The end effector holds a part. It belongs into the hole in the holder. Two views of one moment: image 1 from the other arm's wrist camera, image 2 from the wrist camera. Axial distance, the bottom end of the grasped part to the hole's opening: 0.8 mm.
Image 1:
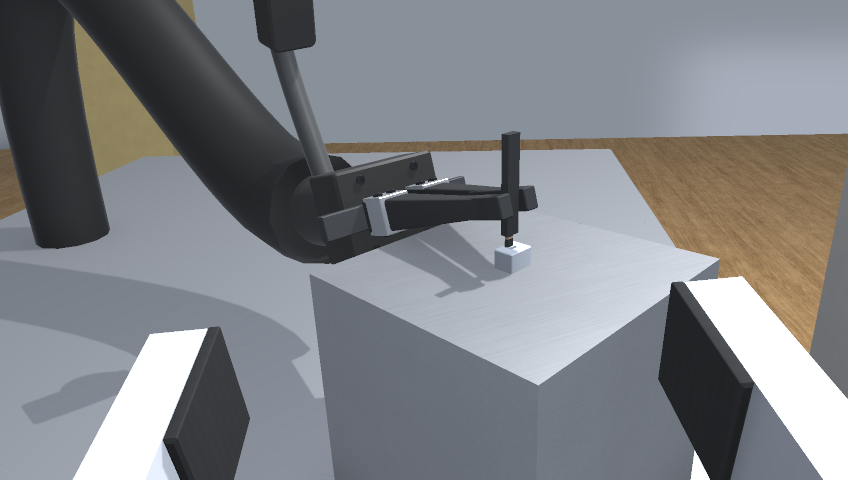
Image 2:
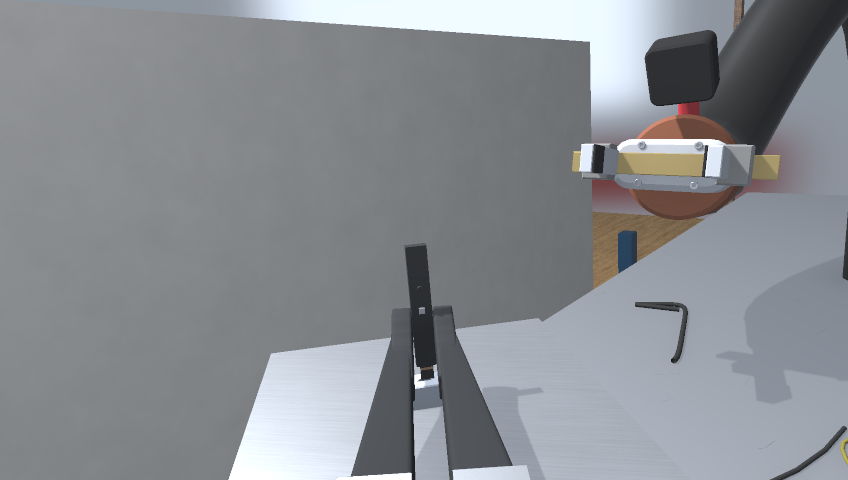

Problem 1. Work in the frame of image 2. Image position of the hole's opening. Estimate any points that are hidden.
[424, 379]
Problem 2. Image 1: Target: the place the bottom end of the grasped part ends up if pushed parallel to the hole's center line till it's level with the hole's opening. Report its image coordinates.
[509, 248]
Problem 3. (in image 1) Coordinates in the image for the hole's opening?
[512, 247]
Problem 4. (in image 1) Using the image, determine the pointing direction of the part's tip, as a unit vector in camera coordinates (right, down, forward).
[0.03, 0.93, 0.36]
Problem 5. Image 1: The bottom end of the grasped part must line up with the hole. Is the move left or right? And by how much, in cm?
Right, 0.15 cm
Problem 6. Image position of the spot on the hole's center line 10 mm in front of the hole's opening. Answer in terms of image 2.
[421, 353]
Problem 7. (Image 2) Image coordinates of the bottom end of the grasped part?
[427, 378]
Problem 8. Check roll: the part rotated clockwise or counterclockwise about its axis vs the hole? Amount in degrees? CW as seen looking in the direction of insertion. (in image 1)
0°
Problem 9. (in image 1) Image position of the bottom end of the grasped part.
[509, 246]
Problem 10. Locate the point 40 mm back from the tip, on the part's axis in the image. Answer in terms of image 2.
[417, 270]
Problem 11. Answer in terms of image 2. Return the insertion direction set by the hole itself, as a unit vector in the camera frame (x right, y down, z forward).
[0.08, 0.97, 0.23]
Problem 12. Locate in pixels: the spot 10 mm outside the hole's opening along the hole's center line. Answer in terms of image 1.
[512, 225]
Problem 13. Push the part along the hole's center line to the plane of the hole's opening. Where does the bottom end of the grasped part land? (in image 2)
[427, 380]
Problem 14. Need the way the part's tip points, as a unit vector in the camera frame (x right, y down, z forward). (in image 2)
[0.09, 0.97, 0.21]
